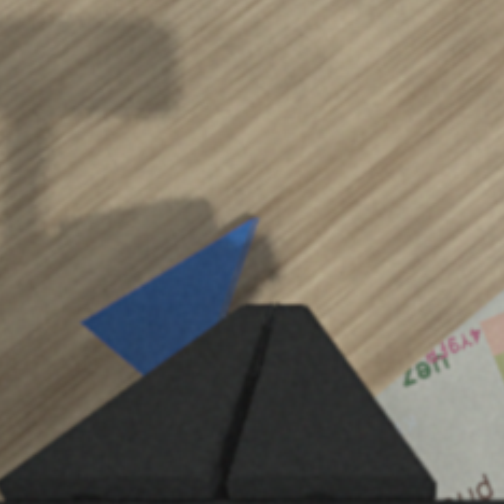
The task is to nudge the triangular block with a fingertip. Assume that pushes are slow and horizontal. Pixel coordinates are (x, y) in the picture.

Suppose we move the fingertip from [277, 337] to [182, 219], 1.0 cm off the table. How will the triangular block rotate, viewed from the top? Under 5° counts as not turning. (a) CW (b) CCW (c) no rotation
b
